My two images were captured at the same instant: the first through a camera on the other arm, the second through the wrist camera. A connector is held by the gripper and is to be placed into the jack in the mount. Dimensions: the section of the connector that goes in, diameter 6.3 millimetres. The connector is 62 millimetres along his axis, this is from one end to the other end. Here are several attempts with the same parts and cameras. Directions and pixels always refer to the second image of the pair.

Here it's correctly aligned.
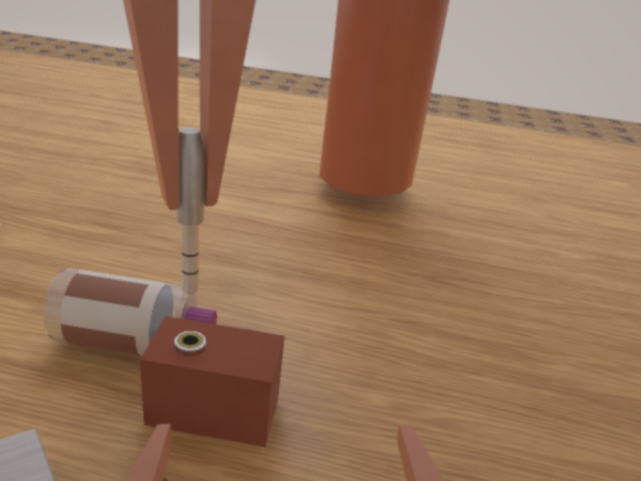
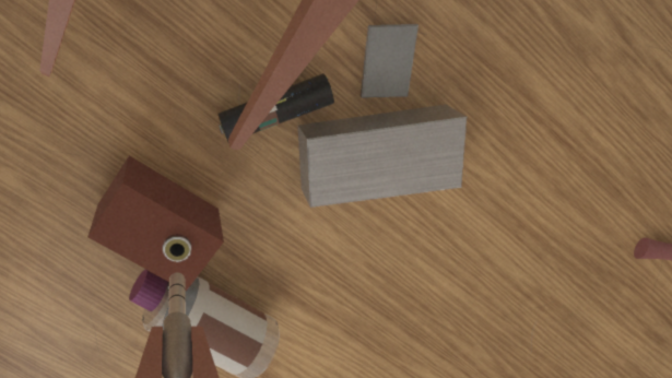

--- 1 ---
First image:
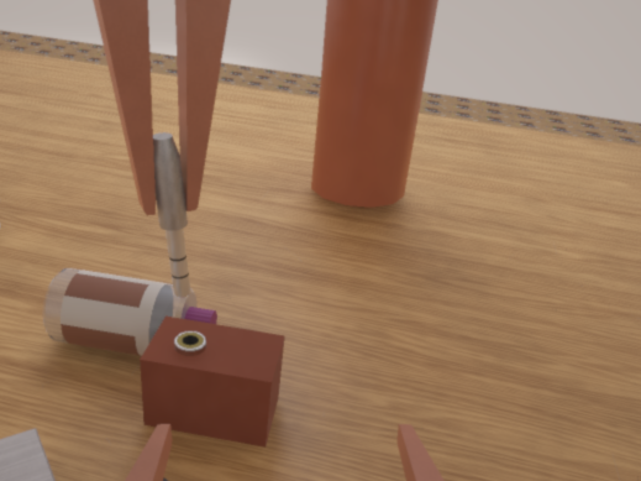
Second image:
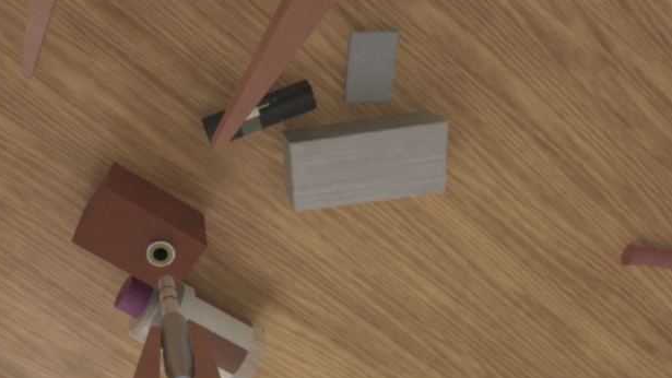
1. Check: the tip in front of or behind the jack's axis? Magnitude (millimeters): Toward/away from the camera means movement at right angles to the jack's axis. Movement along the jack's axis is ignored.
behind, 0.4 mm

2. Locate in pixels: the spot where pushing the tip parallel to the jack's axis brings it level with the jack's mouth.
x=166, y=255

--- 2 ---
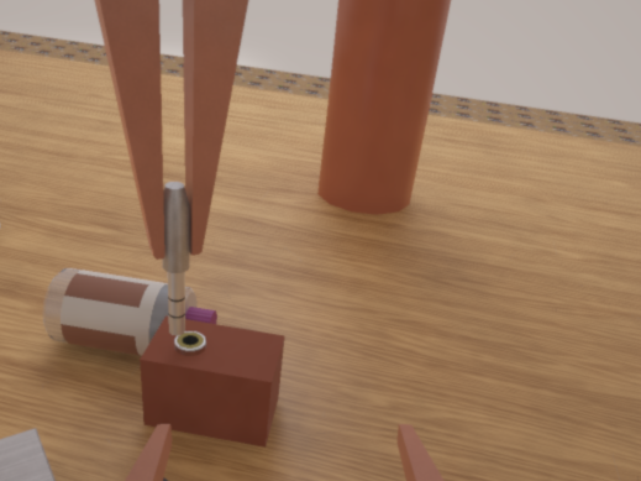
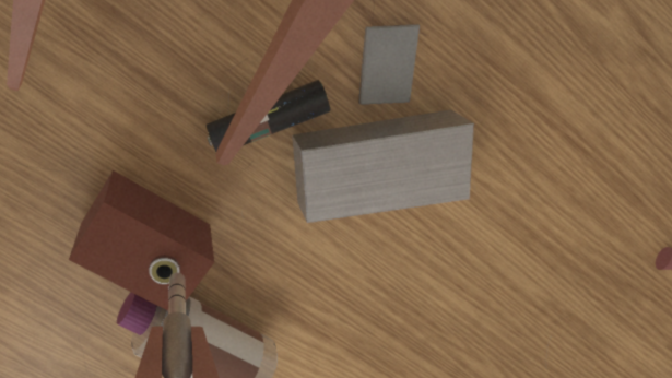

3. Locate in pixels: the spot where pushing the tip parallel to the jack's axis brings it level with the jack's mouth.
x=177, y=271

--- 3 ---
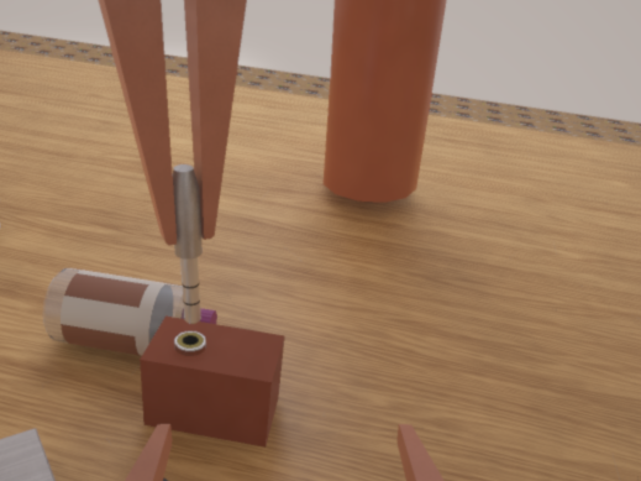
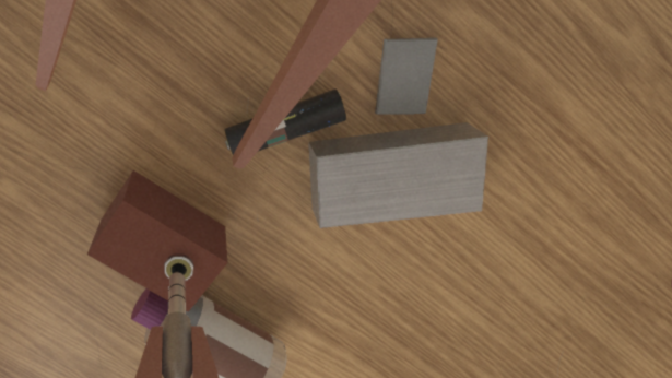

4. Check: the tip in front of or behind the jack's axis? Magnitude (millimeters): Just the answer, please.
in front, 3.2 mm

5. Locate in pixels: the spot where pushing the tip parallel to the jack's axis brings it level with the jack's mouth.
x=178, y=263

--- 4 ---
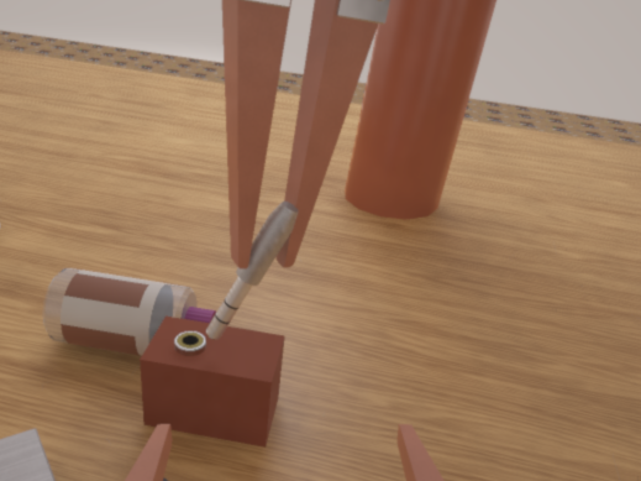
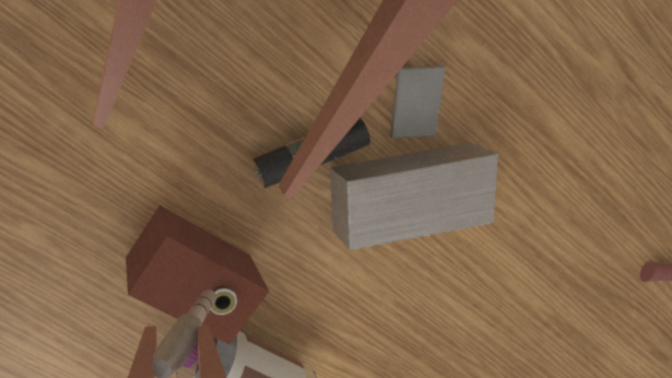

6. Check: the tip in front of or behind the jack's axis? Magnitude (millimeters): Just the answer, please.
in front, 8.9 mm

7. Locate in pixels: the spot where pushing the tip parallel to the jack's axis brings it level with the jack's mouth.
x=207, y=288

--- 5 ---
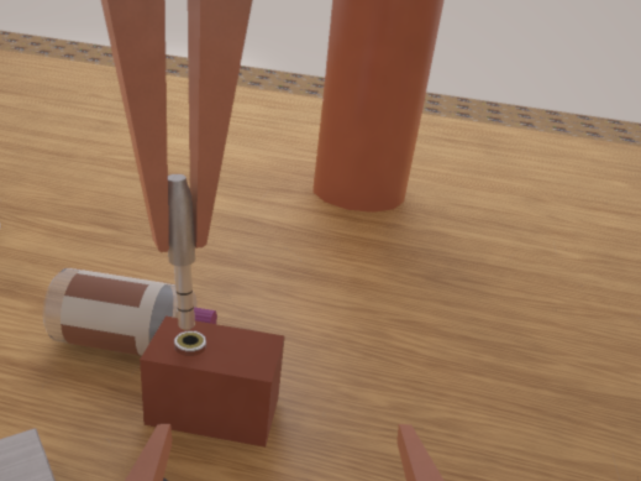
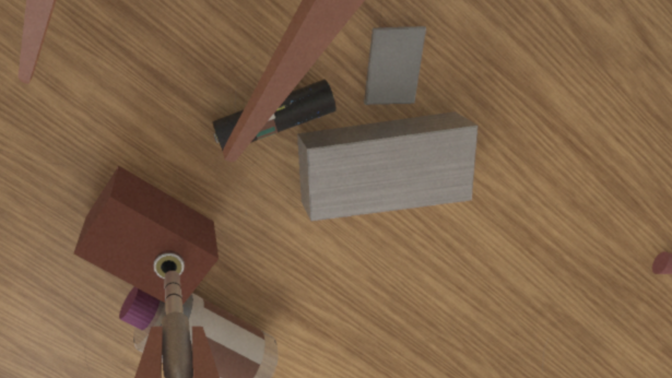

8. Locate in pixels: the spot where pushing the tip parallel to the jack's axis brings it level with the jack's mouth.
x=172, y=267
